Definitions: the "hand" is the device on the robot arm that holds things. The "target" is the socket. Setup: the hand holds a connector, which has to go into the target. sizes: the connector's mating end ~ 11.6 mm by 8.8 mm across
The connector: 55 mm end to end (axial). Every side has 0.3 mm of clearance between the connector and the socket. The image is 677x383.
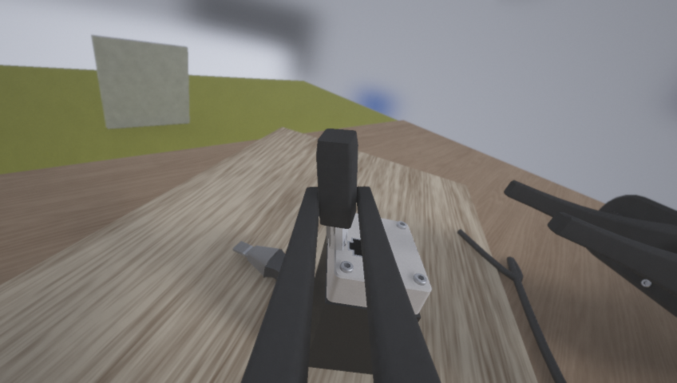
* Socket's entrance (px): (360, 247)
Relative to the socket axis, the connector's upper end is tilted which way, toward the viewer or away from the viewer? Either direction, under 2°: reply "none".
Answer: Toward
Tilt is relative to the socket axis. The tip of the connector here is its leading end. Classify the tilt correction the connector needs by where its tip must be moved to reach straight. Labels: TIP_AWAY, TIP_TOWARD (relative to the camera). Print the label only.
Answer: TIP_TOWARD
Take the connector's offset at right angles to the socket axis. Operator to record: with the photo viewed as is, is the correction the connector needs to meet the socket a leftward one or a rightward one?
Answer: Rightward
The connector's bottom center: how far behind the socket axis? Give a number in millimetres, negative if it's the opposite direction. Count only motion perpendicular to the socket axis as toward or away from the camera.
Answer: -4
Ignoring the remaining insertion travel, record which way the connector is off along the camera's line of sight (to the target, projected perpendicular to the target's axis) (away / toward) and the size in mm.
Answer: Toward, 4 mm
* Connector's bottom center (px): (338, 241)
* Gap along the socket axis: 2 mm
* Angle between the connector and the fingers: 90°
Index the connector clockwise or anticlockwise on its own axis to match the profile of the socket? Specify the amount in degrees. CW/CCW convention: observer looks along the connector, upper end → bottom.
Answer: Anticlockwise, 14°
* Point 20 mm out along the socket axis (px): (371, 215)
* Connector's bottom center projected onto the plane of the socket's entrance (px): (337, 244)
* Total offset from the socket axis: 12 mm
